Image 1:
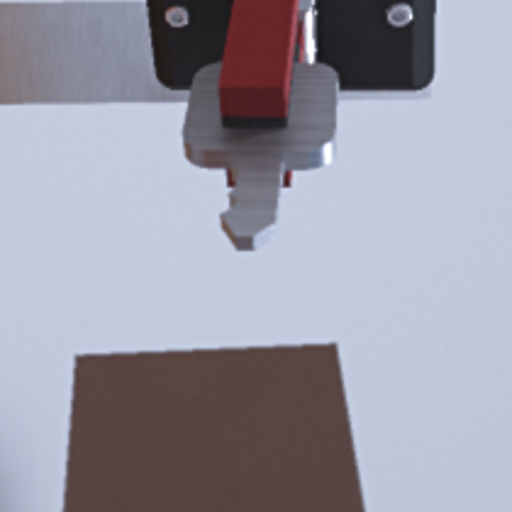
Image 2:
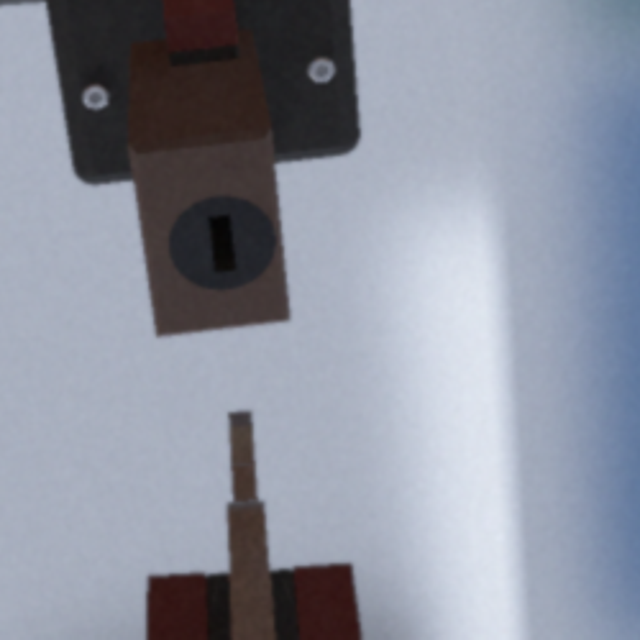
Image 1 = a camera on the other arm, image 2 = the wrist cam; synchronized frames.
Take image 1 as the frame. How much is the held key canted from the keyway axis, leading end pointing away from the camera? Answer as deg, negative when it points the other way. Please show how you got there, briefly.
Leading end at [244, 243]
20 mm back along its center line: [257, 152]
If it were straight, that would be at [237, 156]
The difference has a component of 3.5 px nearer to the camera
At about 5.37 px/mm, that's 3.5 / 5.37 = 0.7 mm
Its tail end leans asin(0.7 / 20) = 2° that way, so its leading end points further from the camera
Final answer: +2

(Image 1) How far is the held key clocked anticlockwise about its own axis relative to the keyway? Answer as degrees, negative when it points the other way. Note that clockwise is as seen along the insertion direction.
-3

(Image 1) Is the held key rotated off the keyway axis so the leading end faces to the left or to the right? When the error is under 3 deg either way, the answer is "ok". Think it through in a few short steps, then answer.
Leading end at [244, 243]
20 mm back along its center line: [257, 152]
If it were straight, that would be at [237, 156]
The difference has a component of 20.3 px to the right
At about 6.63 px/mm, that's 20.3 / 6.63 = 3.1 mm
Its tail end leans asin(3.1 / 20) = 9° that way, so its leading end points to the left
Final answer: Left
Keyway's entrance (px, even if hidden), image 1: [215, 407]
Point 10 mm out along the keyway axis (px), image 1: [211, 345]
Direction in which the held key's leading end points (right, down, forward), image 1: [-0.13, 0.52, -0.84]
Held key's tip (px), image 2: [240, 419]
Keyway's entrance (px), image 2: [222, 243]
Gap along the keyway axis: 28.7 mm
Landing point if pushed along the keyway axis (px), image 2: [225, 277]
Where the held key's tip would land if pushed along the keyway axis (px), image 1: [259, 404]

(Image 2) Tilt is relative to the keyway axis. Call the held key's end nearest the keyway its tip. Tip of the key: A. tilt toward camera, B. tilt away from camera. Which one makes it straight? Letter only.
B

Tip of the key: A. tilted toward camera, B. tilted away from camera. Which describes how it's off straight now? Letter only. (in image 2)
A
